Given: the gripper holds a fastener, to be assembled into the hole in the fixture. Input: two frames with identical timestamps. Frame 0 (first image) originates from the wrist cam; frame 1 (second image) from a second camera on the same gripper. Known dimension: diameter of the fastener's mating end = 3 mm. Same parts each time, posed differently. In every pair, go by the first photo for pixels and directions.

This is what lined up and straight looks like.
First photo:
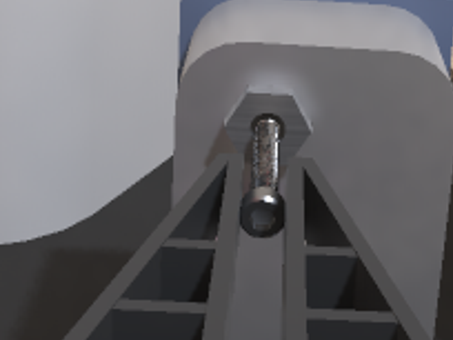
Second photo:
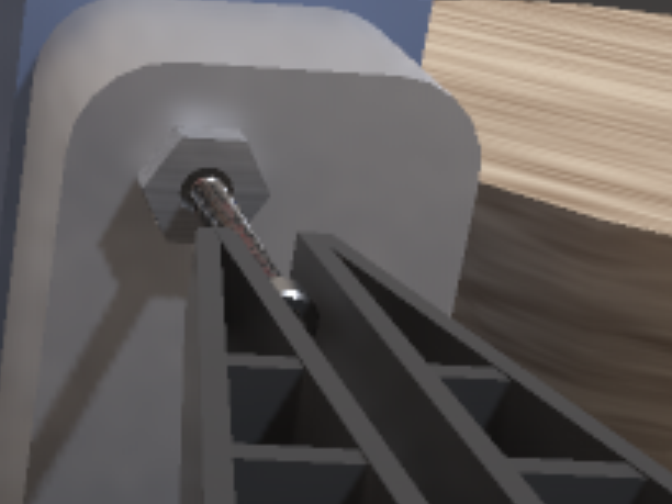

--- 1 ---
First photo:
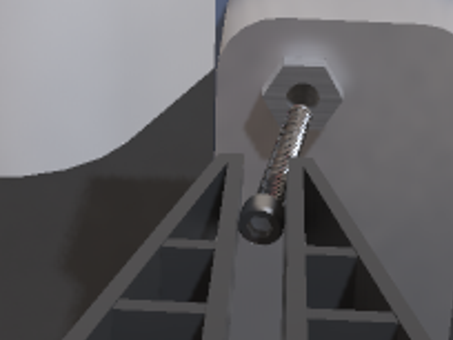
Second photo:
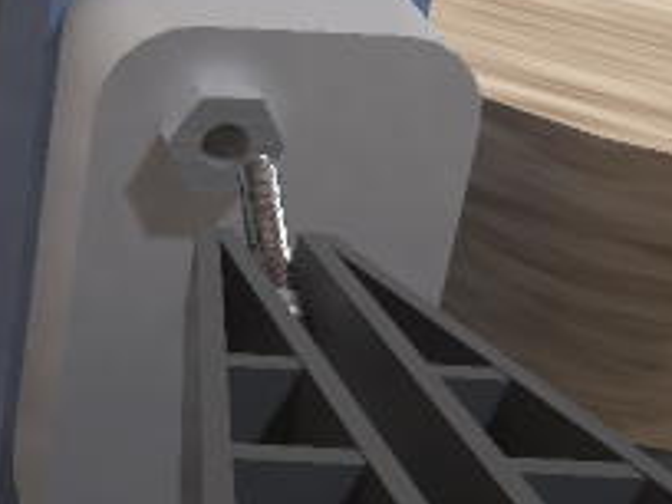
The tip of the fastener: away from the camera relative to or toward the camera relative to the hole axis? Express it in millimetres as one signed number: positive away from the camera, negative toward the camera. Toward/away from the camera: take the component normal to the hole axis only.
-3.4
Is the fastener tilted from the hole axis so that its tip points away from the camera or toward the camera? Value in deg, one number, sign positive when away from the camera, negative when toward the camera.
-2
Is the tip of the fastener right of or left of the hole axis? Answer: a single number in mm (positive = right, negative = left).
-0.3
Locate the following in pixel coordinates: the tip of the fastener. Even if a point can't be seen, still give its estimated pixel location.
[299, 115]
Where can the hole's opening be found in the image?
[302, 98]
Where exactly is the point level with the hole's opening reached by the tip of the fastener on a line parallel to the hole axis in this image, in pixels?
[300, 73]

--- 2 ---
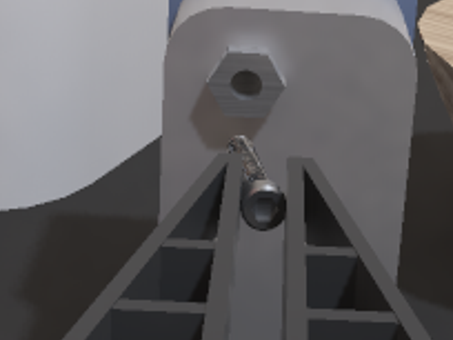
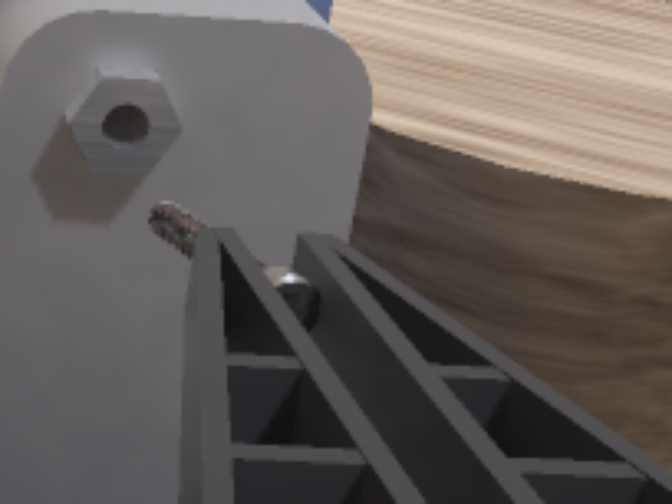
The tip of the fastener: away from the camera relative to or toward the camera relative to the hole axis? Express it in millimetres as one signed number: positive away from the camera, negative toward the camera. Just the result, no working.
1.2
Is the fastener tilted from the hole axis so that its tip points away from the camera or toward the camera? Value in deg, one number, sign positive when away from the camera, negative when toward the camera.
8
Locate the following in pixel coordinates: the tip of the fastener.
[239, 146]
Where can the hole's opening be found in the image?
[246, 85]
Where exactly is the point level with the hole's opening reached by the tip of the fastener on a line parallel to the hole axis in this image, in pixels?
[245, 93]

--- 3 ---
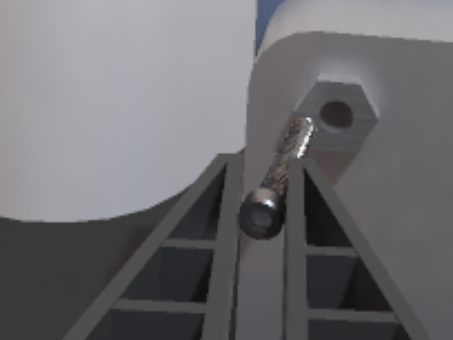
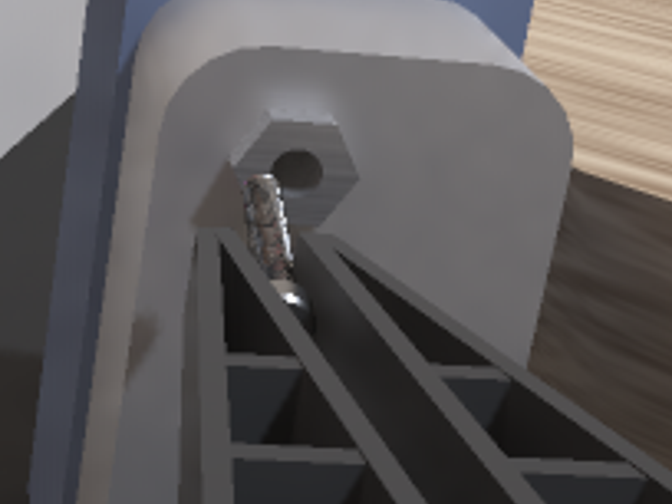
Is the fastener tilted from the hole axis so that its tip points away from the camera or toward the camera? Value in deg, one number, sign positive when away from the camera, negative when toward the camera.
-2
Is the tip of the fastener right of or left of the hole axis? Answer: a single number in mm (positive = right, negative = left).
-3.5
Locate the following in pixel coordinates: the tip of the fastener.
[304, 128]
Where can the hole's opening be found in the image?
[336, 117]
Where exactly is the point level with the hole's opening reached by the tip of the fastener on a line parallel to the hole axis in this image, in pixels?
[306, 114]
